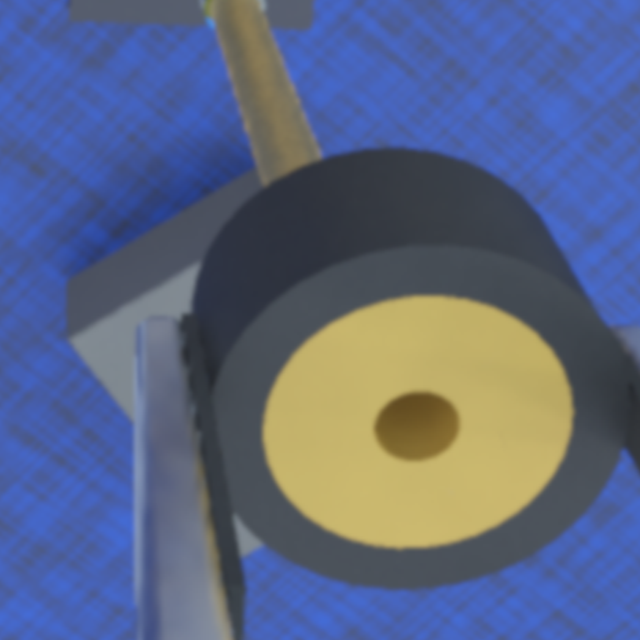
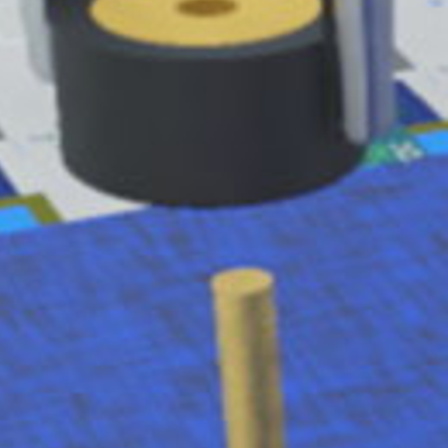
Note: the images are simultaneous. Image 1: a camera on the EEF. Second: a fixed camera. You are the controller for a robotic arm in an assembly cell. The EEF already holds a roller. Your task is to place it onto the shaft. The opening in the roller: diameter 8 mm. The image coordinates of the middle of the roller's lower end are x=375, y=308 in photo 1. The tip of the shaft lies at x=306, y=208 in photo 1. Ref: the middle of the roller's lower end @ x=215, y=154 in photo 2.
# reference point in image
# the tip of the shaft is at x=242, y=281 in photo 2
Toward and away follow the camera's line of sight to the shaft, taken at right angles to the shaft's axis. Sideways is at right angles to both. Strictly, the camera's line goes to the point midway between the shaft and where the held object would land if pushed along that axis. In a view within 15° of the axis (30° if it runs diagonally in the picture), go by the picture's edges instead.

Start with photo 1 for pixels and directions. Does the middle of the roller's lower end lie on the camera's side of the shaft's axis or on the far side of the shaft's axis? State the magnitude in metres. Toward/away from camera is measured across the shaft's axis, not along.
0.0055 m to the far side

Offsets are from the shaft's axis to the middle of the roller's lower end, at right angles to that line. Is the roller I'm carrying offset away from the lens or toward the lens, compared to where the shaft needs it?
It's offset away from the lens.

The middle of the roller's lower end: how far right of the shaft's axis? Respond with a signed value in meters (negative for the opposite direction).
0.0032

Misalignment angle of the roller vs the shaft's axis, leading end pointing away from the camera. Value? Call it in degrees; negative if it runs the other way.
-2

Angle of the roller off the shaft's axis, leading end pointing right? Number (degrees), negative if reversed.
1
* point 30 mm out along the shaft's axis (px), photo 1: x=358, y=354
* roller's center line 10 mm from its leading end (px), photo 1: x=395, y=365
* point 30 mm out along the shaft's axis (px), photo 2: x=223, y=60
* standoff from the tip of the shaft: 0.0151 m
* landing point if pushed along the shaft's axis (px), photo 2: x=225, y=262
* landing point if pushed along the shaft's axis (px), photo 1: x=348, y=240
